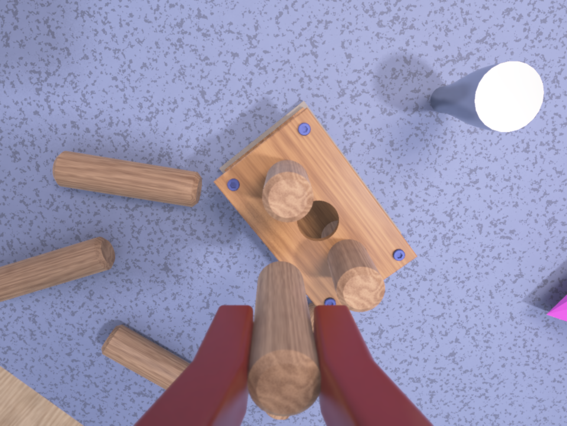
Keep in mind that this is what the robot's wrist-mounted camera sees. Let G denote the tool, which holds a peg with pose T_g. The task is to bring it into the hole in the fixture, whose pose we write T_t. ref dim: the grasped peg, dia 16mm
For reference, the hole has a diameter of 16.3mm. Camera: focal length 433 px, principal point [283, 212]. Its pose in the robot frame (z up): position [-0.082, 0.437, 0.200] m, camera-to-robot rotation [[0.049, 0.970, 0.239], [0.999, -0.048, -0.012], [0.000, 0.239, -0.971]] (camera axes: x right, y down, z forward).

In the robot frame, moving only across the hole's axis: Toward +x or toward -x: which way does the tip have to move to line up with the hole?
-x
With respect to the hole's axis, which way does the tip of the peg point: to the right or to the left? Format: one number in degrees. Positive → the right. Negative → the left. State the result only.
-1.5
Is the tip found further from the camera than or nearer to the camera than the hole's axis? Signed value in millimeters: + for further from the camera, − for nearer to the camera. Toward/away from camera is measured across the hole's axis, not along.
+14.8
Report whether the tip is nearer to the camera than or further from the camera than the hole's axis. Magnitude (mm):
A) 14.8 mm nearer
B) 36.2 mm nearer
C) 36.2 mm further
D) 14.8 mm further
D
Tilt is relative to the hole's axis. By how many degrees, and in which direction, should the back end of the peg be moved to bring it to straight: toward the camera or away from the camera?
1.6°, away from the camera
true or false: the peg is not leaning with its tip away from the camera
false
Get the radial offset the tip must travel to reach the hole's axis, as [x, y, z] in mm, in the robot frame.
[-15.9, 15.2, 0.0]
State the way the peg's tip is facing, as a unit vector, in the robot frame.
[0.03, -0.02, -1.00]
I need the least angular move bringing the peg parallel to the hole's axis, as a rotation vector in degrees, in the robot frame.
[1, 2, 0]
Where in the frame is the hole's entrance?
[318, 221]
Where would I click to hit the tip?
[280, 281]
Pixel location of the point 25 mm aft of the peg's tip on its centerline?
[281, 311]
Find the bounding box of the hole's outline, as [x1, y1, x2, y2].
[297, 200, 339, 241]
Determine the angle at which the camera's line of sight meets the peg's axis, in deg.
21.1
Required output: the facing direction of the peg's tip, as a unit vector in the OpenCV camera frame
[-0.02, -0.21, 0.98]
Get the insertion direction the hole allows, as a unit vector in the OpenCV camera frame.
[0.00, -0.24, 0.97]
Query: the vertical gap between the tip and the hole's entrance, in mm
19.5
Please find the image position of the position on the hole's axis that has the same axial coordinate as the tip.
[322, 235]
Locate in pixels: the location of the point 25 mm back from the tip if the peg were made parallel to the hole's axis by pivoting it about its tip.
[279, 314]
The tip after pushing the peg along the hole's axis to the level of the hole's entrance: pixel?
[280, 261]
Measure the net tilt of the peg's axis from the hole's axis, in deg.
2.1
